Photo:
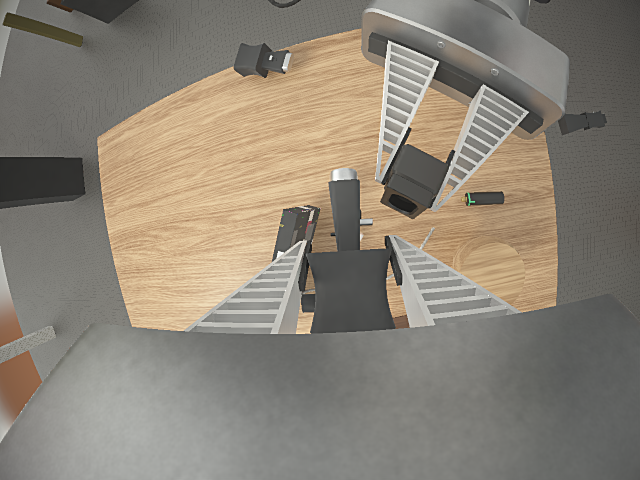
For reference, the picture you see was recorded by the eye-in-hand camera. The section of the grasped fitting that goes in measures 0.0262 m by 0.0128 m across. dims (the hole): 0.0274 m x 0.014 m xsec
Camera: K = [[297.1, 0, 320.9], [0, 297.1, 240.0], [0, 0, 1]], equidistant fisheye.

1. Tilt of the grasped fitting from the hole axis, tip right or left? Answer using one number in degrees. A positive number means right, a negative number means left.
-31

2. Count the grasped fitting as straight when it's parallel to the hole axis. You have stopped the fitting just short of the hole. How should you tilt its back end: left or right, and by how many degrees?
Left, 31°

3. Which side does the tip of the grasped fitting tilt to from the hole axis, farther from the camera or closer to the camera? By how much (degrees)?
3 deg farther

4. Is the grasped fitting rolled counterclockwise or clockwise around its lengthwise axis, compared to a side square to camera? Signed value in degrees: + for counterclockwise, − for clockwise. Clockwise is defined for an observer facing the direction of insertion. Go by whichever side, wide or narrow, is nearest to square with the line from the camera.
0

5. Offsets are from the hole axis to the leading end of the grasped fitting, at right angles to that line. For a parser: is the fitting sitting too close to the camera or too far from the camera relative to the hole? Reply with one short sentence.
It is too close to the camera.

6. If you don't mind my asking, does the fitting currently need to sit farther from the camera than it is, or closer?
farther

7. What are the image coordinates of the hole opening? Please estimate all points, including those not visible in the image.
[401, 204]

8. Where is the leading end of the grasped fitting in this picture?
[343, 176]

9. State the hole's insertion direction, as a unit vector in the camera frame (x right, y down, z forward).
[0.47, -0.88, 0.03]

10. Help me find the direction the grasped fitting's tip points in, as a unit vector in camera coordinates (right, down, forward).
[-0.05, -0.99, 0.10]

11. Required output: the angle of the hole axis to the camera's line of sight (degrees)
75

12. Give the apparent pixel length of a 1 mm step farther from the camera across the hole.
0.5

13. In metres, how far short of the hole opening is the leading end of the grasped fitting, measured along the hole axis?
0.0034 m

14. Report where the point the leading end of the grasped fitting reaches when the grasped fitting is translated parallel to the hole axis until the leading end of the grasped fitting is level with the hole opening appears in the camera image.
[346, 170]

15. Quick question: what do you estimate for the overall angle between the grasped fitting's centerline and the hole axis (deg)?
31
